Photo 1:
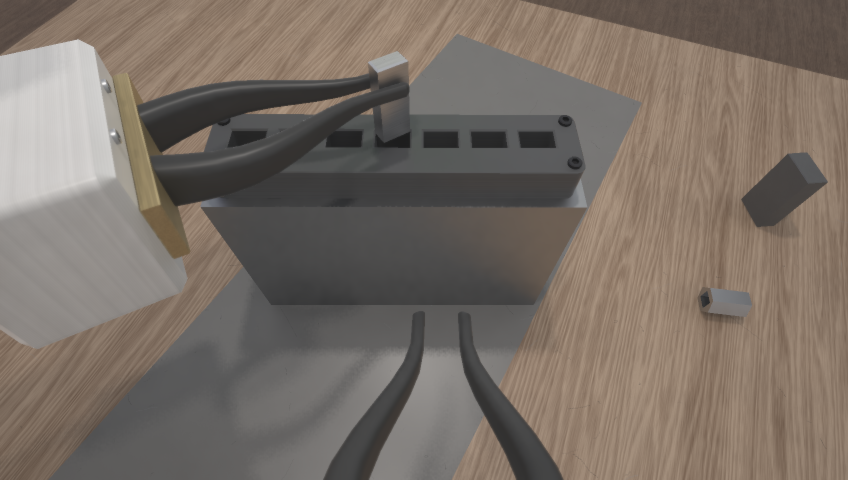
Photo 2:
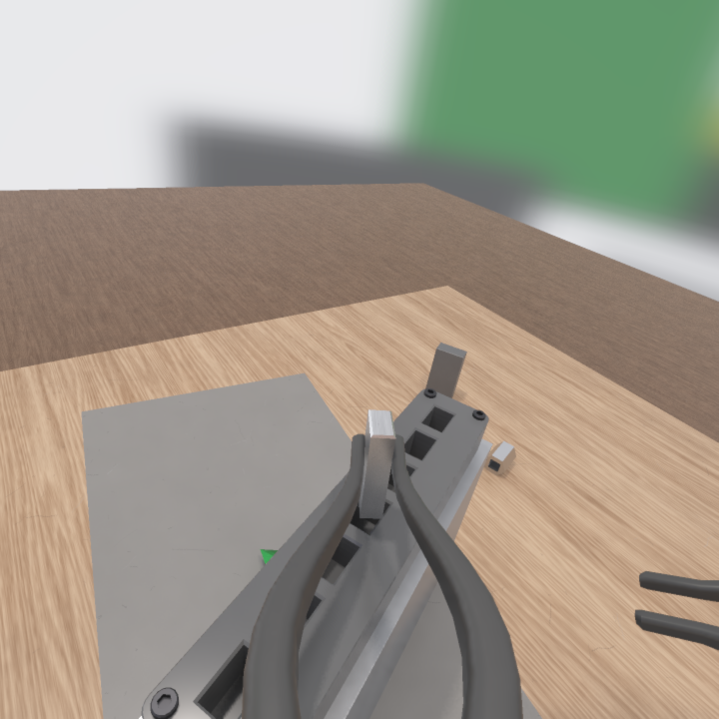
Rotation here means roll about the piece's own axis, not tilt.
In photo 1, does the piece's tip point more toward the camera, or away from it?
Away
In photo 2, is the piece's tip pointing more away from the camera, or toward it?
Away
